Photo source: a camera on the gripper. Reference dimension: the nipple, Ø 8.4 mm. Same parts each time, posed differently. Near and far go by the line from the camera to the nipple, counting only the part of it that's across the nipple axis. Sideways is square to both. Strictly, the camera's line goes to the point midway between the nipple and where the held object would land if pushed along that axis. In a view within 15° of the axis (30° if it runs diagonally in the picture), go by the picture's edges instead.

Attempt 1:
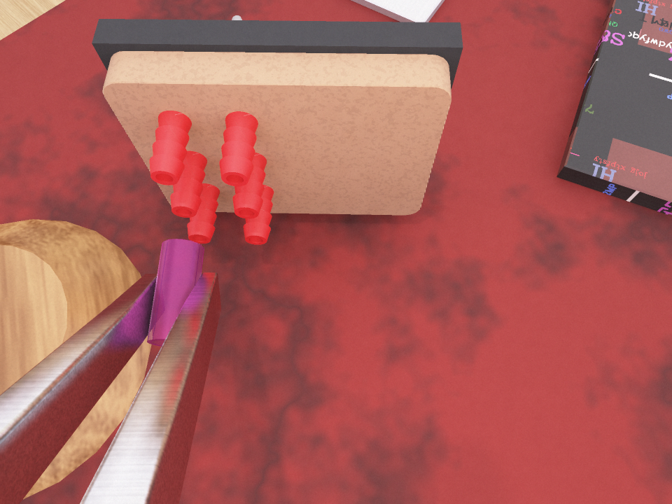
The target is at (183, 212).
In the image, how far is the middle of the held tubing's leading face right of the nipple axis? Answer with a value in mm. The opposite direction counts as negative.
1.3

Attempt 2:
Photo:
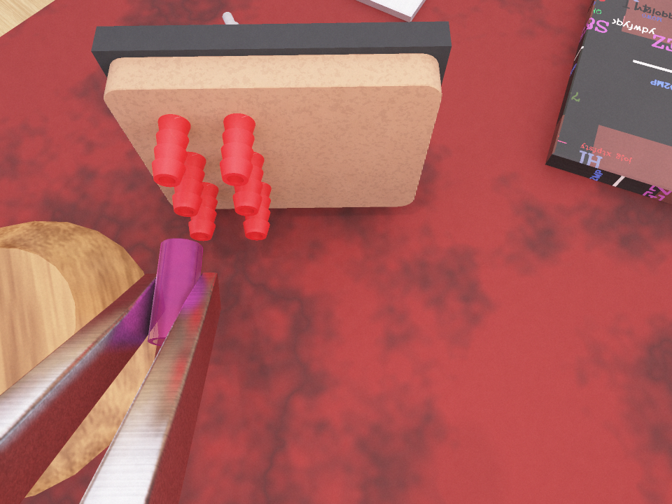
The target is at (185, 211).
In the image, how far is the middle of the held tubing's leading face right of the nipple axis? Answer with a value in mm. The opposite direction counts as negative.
0.1

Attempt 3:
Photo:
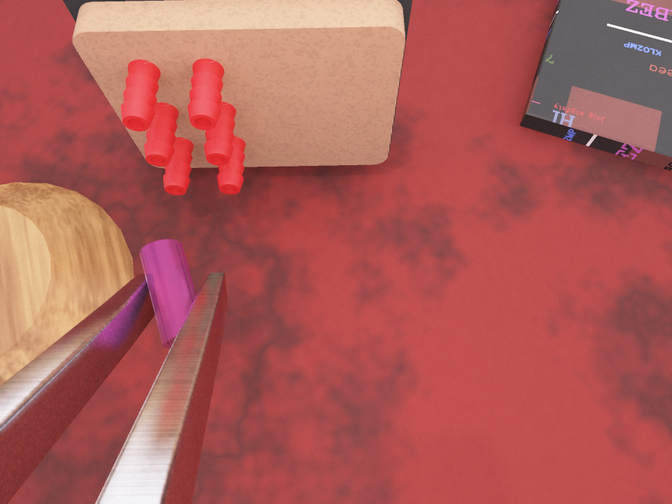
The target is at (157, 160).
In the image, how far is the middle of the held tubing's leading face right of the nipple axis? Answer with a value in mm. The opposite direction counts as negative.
3.9

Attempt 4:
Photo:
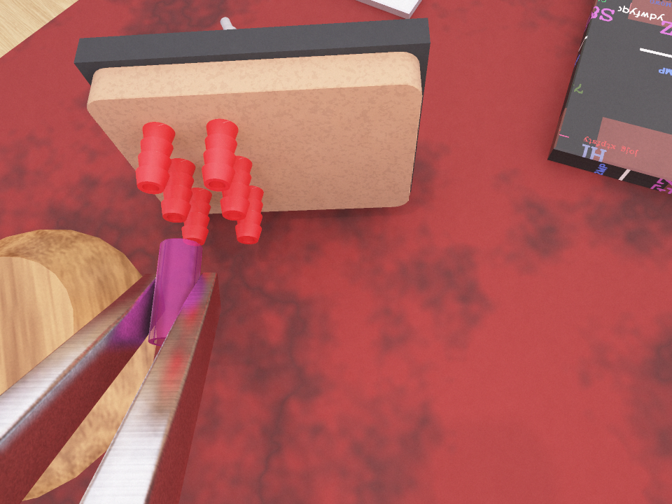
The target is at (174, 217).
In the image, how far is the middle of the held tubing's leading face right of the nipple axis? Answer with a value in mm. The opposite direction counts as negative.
2.8

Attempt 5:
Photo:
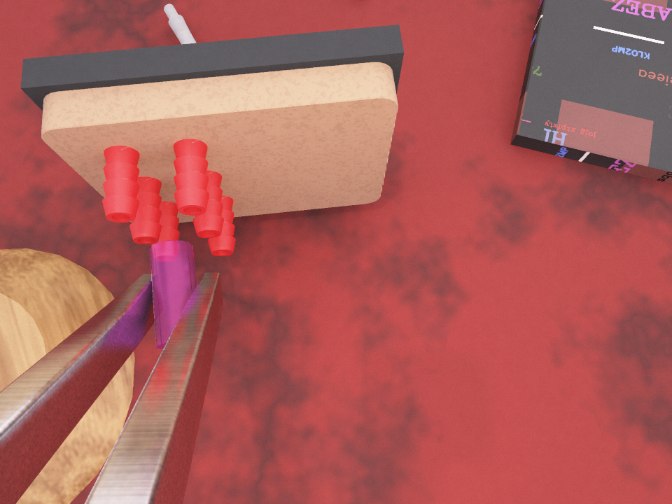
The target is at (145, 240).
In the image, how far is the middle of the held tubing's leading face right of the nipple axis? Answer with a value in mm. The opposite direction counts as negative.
6.6

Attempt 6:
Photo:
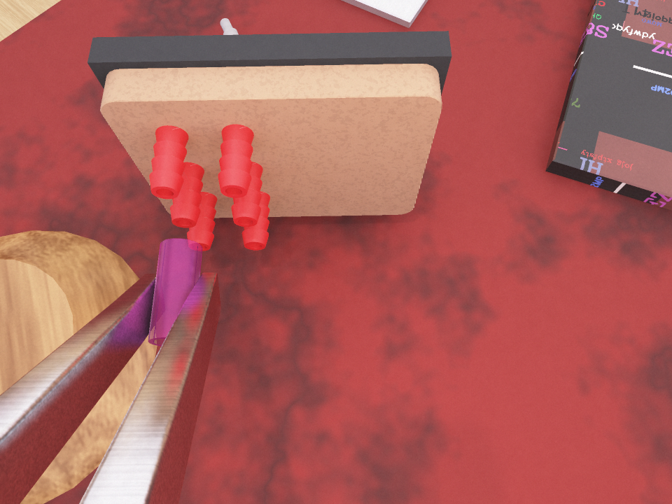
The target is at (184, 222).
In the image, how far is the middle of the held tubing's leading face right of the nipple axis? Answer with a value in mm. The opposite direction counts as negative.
0.0

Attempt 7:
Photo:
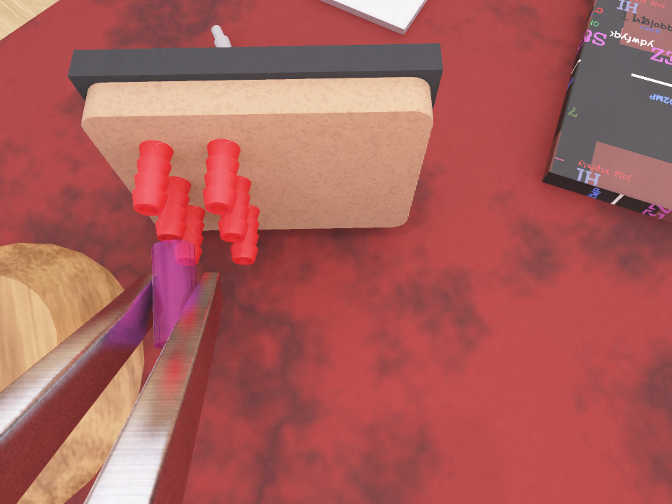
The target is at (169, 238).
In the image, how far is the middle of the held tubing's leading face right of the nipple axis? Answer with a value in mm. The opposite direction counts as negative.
1.2

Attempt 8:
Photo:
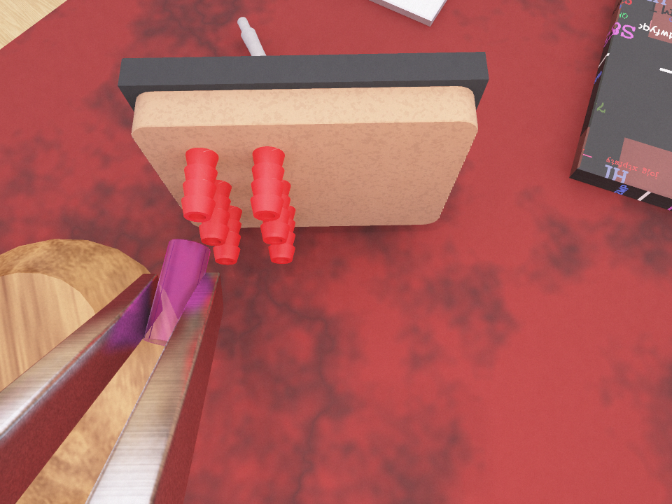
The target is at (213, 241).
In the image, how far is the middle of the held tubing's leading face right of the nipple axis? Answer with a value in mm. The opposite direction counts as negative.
-6.1
